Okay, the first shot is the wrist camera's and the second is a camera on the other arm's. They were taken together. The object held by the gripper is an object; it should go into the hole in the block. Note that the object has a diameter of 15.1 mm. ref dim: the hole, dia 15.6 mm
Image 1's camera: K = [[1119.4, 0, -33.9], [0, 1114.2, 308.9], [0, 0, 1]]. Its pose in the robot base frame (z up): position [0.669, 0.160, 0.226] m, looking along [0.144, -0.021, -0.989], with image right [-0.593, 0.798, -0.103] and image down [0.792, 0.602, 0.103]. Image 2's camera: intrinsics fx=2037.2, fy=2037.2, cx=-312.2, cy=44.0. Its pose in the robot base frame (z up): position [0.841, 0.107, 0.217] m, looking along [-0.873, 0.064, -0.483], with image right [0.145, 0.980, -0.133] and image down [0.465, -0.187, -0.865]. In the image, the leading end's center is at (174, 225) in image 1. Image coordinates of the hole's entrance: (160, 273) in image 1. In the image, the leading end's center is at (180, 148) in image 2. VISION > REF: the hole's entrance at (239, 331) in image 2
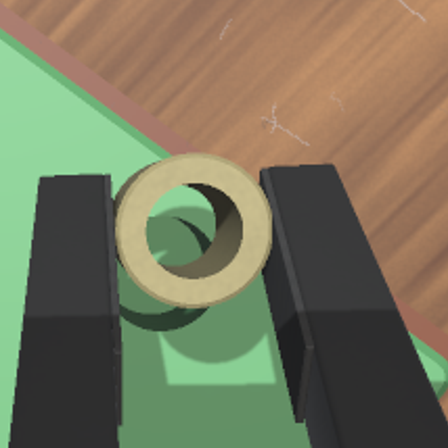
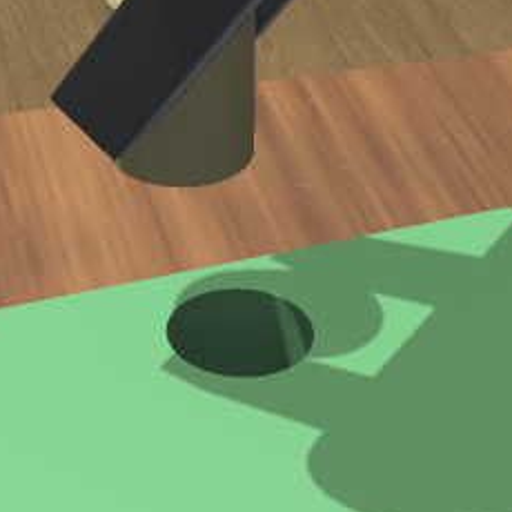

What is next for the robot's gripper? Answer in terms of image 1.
Shift the object 7 mm down in the image. Then slide it straight in.
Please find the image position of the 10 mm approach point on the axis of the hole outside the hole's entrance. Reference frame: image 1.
(166, 279)
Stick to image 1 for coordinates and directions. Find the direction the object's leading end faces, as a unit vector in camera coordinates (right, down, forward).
[0.09, -0.10, 0.99]
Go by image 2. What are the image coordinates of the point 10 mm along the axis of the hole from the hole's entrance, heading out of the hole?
(239, 256)
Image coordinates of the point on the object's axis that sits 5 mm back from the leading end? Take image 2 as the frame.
(179, 108)
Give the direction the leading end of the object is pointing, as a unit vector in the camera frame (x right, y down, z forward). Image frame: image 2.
[0.12, 0.87, 0.47]
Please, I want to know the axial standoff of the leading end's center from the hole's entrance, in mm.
21
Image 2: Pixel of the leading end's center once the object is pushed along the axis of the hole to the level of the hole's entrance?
(183, 309)
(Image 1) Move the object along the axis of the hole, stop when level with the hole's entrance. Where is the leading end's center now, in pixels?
(161, 221)
